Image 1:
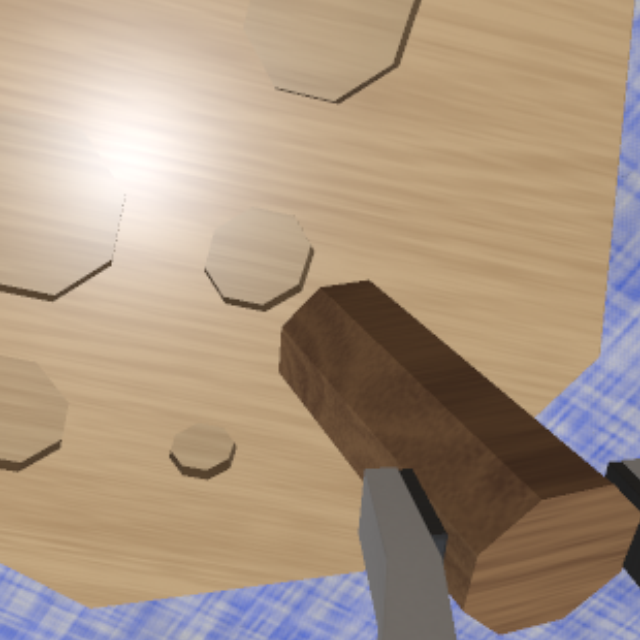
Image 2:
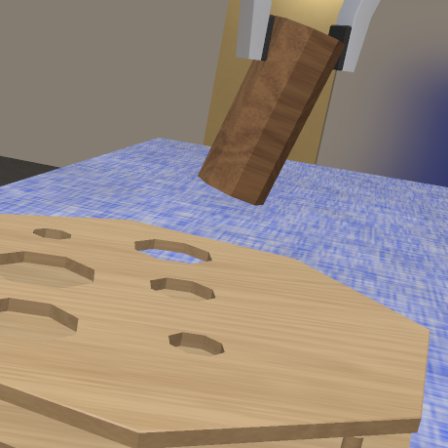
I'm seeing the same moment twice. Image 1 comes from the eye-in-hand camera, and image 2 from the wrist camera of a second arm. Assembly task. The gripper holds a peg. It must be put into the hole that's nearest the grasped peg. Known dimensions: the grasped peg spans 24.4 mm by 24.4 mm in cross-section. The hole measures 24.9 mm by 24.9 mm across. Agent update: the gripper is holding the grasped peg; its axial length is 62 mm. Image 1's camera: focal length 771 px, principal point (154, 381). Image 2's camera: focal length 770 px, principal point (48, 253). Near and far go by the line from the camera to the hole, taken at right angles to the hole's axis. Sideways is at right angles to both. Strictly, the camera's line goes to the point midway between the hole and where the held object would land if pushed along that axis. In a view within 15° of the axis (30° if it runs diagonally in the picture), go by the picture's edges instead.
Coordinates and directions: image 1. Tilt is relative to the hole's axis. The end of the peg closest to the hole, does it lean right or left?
It leans left.

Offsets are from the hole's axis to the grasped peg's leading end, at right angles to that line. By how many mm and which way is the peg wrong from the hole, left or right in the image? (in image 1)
8.3 mm right

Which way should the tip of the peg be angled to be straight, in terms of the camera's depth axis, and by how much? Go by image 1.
Away from the camera, 11°

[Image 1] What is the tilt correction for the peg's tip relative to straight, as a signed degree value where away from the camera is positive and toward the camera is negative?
+11°

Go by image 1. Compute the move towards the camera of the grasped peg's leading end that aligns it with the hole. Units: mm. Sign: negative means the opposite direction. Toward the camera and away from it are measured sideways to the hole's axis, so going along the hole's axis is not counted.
7.0

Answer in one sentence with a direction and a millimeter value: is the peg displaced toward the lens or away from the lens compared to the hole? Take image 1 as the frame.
It is displaced 7.0 mm away from the lens.
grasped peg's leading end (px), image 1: (338, 340)
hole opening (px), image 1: (259, 261)
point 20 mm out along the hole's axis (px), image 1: (270, 290)
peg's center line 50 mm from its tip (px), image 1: (496, 504)
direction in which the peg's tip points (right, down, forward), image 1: [-0.26, -0.51, 0.82]
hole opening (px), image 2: (182, 289)
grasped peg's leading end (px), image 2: (230, 190)
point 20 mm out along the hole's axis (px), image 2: (191, 239)
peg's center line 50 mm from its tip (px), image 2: (293, 62)
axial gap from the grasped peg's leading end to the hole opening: 40.8 mm
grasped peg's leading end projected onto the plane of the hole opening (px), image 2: (210, 293)
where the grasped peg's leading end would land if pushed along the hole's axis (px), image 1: (302, 270)
